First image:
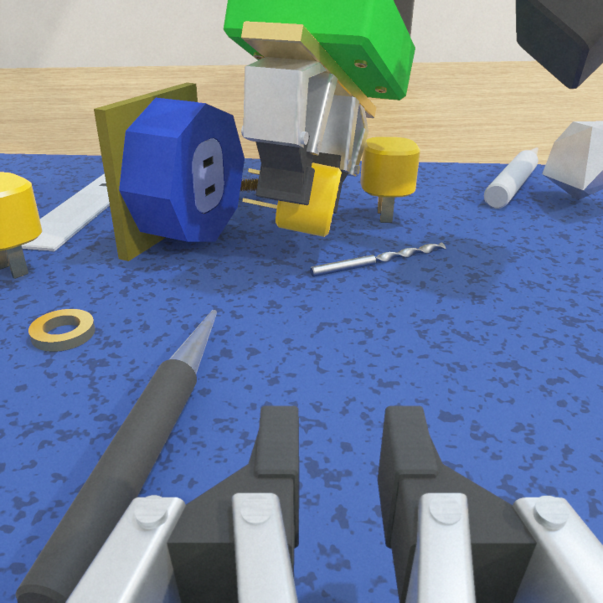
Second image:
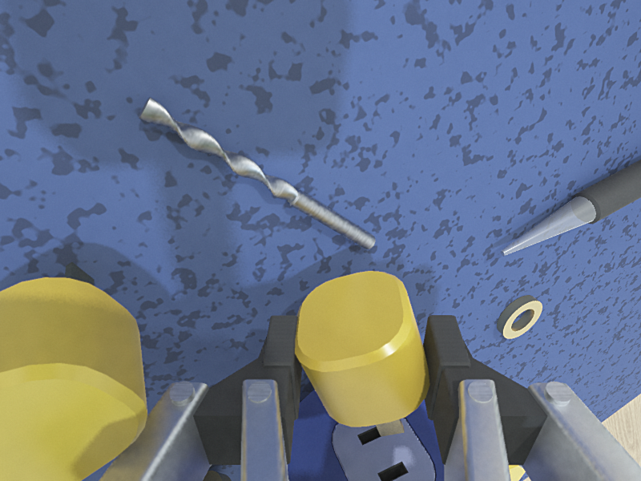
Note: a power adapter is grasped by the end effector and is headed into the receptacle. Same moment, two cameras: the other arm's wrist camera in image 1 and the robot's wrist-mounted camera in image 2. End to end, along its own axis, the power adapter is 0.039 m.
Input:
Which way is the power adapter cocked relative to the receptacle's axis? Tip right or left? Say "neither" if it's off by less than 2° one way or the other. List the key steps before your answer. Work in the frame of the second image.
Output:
Tip at [390, 411]
30 mm back along its center line: [359, 338]
If it were straight, that would be at [399, 336]
The difference has a component of 39.1 px left
At about 4.26 px/mm, that's 39.1 / 4.26 = 9.2 mm
Its rear end leans asin(9.2 / 30) = 18° that way, so its tip points right
Answer: Right

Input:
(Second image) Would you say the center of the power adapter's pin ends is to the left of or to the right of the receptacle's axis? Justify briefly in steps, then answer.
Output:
Tip at [390, 411], receptacle at [381, 453]
Gap along the axis ≈ 19.3 mm
Pushed straight in, it lands at [385, 448]
Its miss has a component of 3.1 px right
Scale that way ≈ 3.38 px/mm
Offset = 3.1 / 3.38 = 0.9 mm
Answer: Right

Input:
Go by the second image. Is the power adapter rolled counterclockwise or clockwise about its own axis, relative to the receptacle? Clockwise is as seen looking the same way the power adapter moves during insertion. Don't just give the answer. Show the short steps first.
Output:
Across its tip, its midline runs from [379, 413] to [401, 409]
Matched to the receptacle, that would run from [380, 417] to [399, 405]
So it's rolled about 25° clockwise
Answer: Clockwise

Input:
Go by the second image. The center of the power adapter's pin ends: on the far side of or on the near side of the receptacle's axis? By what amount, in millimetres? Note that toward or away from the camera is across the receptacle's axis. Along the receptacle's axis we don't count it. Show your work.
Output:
The second image: tip at [390, 411], receptacle at [381, 453]
The first image: tip at [246, 185], receptacle at [209, 176]
Let g be the gap along the axis, d the offset away from the second image's camera, and s the offset to the right in the second image
s ≈ 0.9 mm
In the second image it looks 10.7 mm out along the axis: 0.48 g + 0.88 d - 0.01 s = 10.7
In the first image it looks 15.9 mm out along the axis: 0.86 g - 0.14 d - 0.49 s = 15.9
Solving: g = 19.3 mm, d = 1.7 mm
Answer: Far side, 1.7 mm

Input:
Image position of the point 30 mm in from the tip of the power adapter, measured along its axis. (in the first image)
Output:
[314, 199]

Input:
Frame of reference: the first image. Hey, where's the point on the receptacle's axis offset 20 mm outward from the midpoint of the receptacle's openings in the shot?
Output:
[249, 182]

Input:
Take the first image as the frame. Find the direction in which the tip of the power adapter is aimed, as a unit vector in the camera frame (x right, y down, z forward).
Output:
[-0.98, -0.21, 0.03]

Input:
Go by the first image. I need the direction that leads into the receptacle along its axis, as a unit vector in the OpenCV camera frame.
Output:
[-0.92, -0.21, 0.34]

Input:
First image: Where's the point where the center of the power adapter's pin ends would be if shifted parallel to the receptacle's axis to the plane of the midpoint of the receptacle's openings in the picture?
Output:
[207, 179]
